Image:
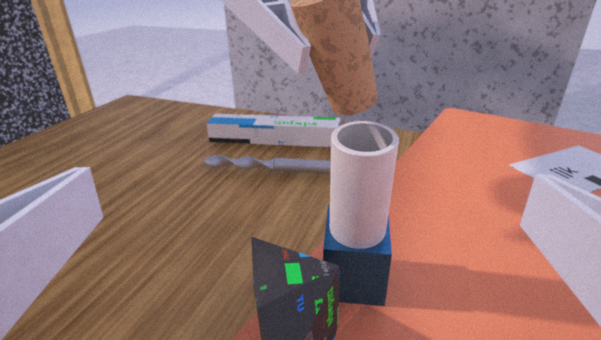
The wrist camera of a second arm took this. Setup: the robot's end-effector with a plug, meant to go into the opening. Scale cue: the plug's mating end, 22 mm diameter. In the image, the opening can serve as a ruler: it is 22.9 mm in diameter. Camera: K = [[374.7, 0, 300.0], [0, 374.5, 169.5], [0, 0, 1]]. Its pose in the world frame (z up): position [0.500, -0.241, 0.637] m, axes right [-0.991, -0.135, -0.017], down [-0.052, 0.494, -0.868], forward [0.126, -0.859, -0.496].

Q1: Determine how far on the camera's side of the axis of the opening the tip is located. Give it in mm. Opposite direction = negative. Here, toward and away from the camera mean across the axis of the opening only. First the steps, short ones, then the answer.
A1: Tip at (354, 102), opening at (364, 136)
Gap along the axis ≈ 13.2 mm
Pushed straight in, it lands at (353, 130)
Its miss has a component of 5.5 px away from the camera
Scale that way ≈ 1.21 px/mm
Offset = 5.5 / 1.21 = 4.5 mm
=> -4.5
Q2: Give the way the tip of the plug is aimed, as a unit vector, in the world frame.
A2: [-0.30, -0.16, -0.94]
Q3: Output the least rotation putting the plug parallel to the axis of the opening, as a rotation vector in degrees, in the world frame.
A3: [3, -17, 2]
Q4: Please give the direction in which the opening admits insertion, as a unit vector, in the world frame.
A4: [0.00, -0.11, -0.99]
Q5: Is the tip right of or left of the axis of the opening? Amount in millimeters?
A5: Left, 5.0 mm
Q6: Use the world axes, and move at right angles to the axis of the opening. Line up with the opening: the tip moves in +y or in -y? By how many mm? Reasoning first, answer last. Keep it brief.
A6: Move right ≈ 5.0 mm, along [-1.00, 0.03, 0.00]
Move away from the camera ≈ -4.5 mm, along [-0.03, -0.99, 0.11]
y: 5.0 × 0.03 + -4.5 × -0.99 = 4.6 mm
=> +y, 4.6 mm
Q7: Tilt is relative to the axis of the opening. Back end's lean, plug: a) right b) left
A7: b
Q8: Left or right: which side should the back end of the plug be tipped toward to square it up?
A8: Right
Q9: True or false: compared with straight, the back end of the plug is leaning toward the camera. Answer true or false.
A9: true
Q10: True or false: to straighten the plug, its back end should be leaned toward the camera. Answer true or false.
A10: false
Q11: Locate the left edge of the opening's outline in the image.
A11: (337, 135)
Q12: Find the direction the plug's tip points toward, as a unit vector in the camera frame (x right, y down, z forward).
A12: [0.33, 0.75, 0.57]
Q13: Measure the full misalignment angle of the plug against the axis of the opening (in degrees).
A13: 18°
